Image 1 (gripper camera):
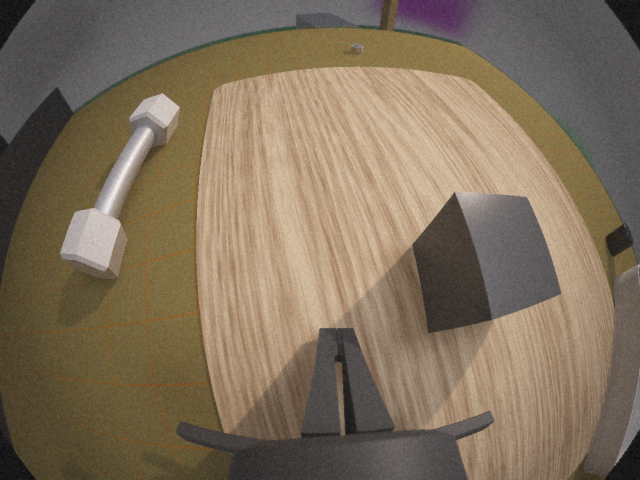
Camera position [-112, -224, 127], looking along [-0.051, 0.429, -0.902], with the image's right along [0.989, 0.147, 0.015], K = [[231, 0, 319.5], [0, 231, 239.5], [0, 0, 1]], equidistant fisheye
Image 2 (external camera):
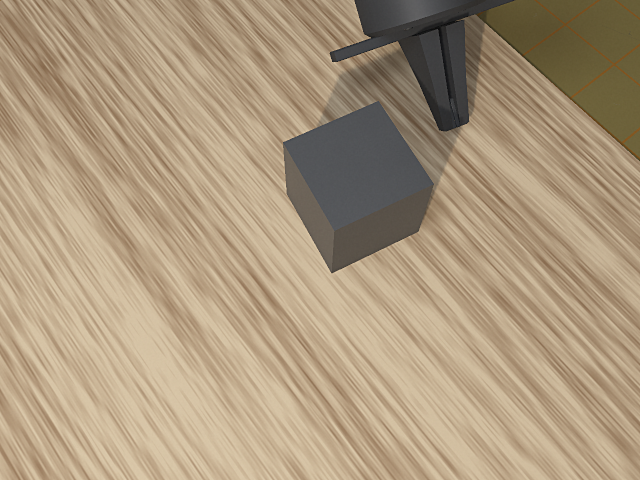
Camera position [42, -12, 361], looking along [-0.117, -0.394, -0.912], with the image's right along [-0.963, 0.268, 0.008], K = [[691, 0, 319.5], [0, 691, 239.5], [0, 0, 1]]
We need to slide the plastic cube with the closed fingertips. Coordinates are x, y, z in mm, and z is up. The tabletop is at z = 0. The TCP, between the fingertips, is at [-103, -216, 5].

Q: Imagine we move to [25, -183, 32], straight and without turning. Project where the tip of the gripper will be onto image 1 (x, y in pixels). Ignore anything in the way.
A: [542, 276]

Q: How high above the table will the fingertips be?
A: 32 mm

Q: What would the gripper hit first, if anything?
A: The plastic cube

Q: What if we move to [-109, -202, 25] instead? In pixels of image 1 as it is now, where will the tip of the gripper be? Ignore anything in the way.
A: [331, 294]

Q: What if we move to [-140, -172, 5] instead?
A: [283, 243]
